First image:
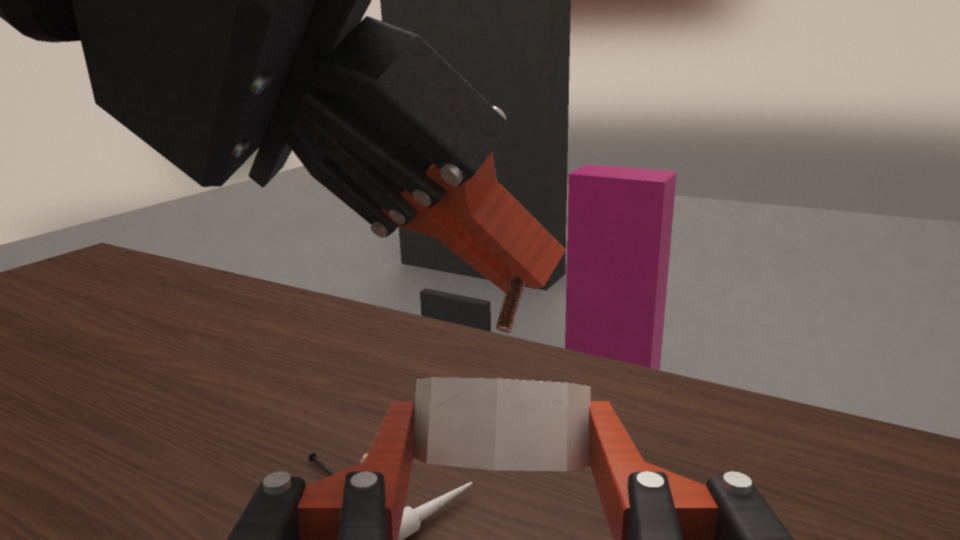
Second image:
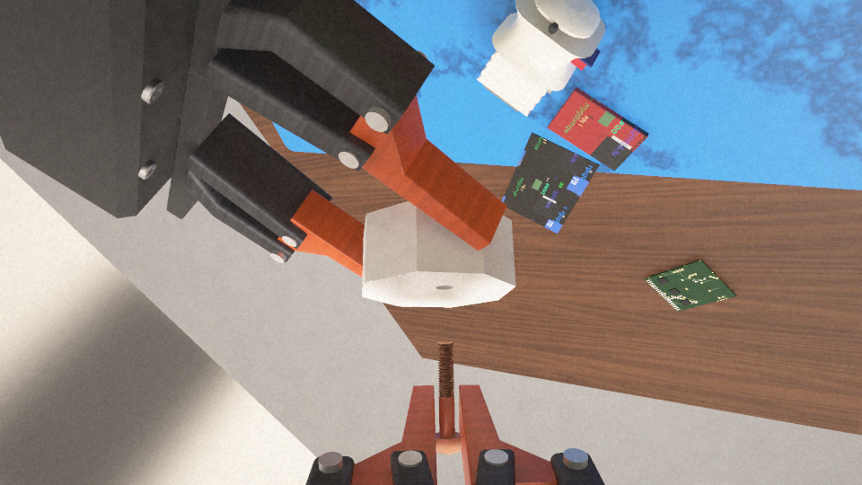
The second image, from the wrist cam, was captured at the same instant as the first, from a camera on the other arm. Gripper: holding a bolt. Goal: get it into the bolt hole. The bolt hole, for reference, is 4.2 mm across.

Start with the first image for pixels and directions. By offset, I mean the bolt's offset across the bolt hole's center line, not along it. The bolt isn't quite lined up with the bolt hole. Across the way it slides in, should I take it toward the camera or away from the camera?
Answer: toward

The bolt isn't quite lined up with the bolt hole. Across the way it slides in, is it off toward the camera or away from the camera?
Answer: away

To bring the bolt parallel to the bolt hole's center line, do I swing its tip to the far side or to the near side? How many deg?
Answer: 8° to the far side

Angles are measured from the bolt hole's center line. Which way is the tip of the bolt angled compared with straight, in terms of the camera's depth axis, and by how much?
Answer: Toward the camera, 8°

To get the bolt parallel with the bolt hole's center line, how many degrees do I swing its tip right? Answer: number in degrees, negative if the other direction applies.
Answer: 14

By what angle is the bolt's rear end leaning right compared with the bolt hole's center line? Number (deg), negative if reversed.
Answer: 14
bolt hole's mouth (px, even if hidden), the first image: (481, 381)
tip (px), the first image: (503, 330)
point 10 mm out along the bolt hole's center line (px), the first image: (483, 338)
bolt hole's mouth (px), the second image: (444, 287)
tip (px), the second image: (445, 341)
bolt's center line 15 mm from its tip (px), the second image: (446, 402)
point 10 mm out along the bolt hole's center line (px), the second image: (445, 328)
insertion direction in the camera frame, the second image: [-0.01, -0.95, 0.32]
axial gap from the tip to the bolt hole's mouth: 12.4 mm
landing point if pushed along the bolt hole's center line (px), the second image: (444, 292)
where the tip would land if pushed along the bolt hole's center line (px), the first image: (501, 383)
